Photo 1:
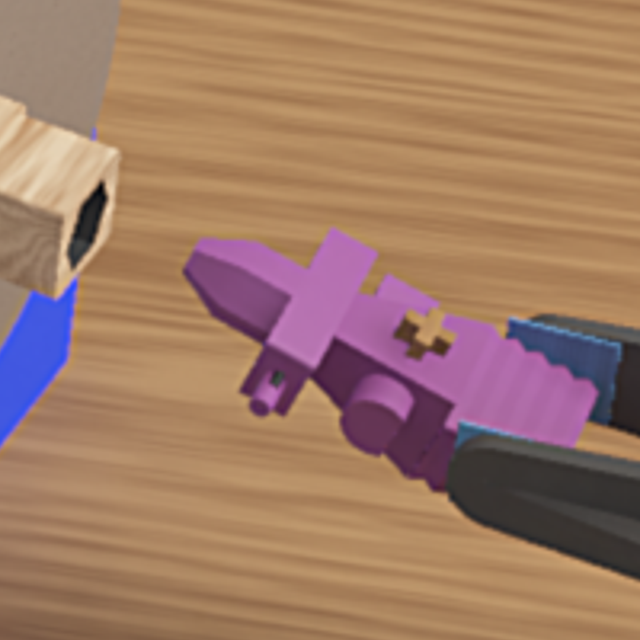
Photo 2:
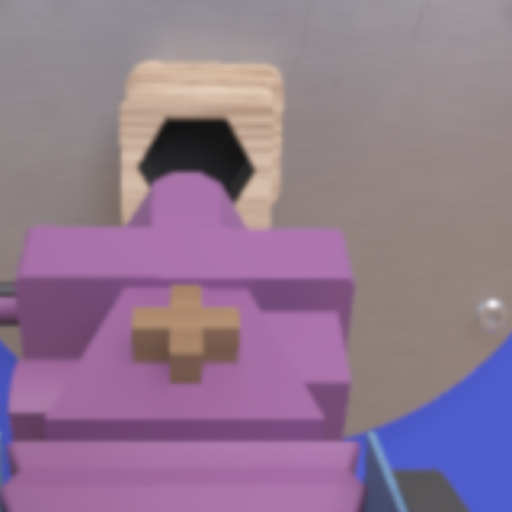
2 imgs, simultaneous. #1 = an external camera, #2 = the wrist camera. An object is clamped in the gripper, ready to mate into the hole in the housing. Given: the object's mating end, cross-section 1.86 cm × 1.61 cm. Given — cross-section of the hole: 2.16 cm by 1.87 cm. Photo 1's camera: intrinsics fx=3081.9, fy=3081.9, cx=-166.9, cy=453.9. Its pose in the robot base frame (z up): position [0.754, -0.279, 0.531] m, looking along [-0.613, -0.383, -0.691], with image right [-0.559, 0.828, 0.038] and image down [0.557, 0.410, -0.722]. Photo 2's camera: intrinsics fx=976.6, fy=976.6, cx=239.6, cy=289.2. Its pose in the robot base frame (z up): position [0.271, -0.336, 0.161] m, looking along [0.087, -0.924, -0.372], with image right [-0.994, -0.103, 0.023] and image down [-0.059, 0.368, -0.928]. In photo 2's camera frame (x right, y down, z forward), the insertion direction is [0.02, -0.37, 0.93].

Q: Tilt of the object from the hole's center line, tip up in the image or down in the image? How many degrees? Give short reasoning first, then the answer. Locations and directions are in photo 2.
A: Tip at x=186, y=193
50 mm back along its center line: x=185, y=423
If it were straight, that would be at x=151, y=323
The difference has a component of 107.1 px down in the image
At about 8.09 px/mm, that's 107.1 / 8.09 = 13.2 mm
Its tail end leans asin(13.2 / 50) = 15° that way, so its tip points up in the image
=> up, 15°

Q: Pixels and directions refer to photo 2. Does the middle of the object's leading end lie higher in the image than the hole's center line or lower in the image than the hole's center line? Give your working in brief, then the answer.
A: Tip at x=186, y=193, hole at x=196, y=168
Gap along the axis ≈ 23.9 mm
Pushed straight in, it lands at x=196, y=155
Its miss has a component of 13.2 px up in the image
Scale that way ≈ 5.49 px/mm
Offset = 13.2 / 5.49 = 2.4 mm
=> higher

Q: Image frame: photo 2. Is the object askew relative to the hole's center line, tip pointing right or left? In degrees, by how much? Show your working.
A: Tip at x=186, y=193
50 mm back along its center line: x=185, y=423
If it were straight, that would be at x=151, y=323
The difference has a component of 29.1 px right
At about 9.01 px/mm, that's 29.1 / 9.01 = 3.2 mm
Its tail end leans asin(3.2 / 50) = 4° that way, so its tip points left
=> left, 4°
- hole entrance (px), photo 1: x=87, y=225
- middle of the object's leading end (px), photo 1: x=191, y=255
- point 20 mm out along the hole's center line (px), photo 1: x=172, y=257
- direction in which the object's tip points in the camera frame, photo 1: [-0.86, -0.50, 0.09]
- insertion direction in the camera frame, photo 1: [-0.87, -0.36, 0.33]
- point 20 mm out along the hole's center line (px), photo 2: x=188, y=201
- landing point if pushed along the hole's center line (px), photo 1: x=88, y=216
